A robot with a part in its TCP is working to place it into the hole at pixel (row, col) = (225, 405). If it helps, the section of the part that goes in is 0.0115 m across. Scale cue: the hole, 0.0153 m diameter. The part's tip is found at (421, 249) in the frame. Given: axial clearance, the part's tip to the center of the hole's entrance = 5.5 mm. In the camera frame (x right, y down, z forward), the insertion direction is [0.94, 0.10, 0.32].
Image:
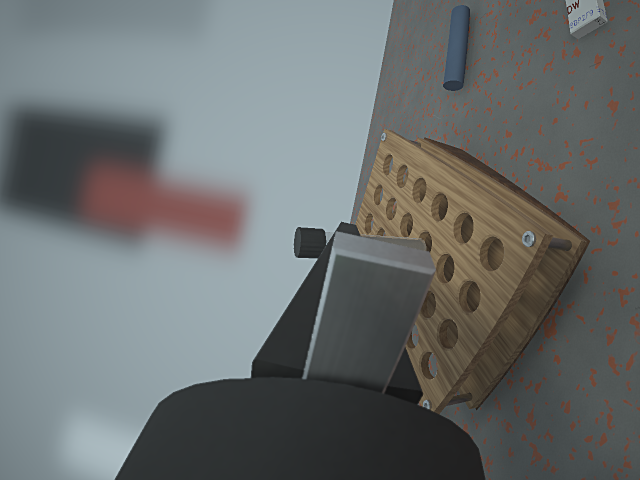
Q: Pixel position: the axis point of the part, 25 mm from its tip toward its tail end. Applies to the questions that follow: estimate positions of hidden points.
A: (380, 247)

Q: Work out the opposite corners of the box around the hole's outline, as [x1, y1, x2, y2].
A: [398, 212, 412, 237]

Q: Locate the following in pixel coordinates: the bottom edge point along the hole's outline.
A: (403, 237)

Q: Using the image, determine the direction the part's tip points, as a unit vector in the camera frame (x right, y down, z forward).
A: [0.95, 0.06, 0.30]

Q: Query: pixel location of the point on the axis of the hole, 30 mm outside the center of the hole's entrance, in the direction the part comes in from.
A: (361, 219)

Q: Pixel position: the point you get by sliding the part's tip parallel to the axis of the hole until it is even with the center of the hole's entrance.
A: (429, 250)

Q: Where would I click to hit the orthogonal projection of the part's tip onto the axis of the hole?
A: (397, 224)

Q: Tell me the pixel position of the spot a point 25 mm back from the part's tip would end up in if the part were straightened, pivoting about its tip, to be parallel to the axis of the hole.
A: (381, 245)

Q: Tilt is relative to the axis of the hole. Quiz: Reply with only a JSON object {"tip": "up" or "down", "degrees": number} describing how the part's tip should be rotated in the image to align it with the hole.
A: {"tip": "down", "degrees": 2.1}

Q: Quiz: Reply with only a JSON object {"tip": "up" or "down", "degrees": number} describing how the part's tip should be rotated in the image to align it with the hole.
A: {"tip": "down", "degrees": 2.1}

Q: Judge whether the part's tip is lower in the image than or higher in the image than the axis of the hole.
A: Lower

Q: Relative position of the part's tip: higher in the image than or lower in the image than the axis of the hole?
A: Lower

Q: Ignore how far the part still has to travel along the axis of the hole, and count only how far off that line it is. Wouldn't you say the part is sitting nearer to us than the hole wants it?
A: Yes

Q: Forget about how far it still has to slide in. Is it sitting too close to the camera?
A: Yes
